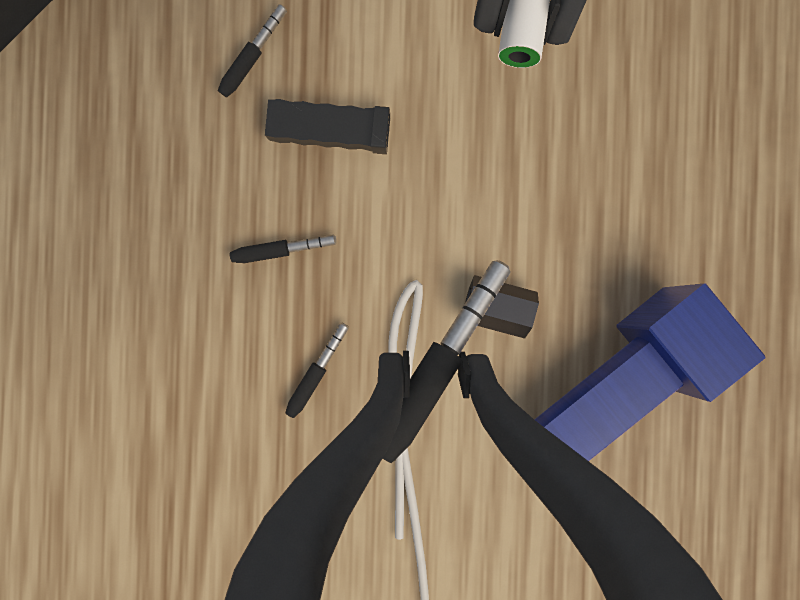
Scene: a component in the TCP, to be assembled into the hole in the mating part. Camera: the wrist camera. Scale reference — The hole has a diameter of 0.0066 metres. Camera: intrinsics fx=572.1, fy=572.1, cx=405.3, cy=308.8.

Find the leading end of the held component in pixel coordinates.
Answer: (502, 264)
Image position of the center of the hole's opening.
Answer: (519, 57)
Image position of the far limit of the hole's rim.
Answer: (518, 62)
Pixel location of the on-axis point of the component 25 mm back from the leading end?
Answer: (457, 336)
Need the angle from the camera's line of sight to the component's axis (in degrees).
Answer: 74
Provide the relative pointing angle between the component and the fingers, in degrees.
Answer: 67
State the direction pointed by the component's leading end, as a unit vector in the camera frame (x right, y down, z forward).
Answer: [0.54, -0.83, 0.13]
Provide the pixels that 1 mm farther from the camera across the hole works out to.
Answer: 1.7
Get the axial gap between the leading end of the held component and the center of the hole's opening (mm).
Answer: 62
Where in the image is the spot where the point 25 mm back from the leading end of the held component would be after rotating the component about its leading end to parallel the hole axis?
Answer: (489, 349)
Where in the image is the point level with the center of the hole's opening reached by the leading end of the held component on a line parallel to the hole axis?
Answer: (533, 60)
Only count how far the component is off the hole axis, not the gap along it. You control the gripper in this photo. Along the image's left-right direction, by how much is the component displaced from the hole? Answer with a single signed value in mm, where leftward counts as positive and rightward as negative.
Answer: -4 mm
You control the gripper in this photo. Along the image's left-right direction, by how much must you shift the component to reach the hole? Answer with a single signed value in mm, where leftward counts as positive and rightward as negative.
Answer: +4 mm
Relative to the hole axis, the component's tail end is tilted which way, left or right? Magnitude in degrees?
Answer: 23° left
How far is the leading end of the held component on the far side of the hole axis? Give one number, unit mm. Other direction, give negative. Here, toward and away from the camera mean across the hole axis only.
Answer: 1
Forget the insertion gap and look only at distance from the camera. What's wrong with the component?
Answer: Too far from the camera.
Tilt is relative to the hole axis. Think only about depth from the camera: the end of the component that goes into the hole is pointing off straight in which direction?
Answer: Away from the camera
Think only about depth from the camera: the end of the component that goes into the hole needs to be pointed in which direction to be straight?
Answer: Toward the camera
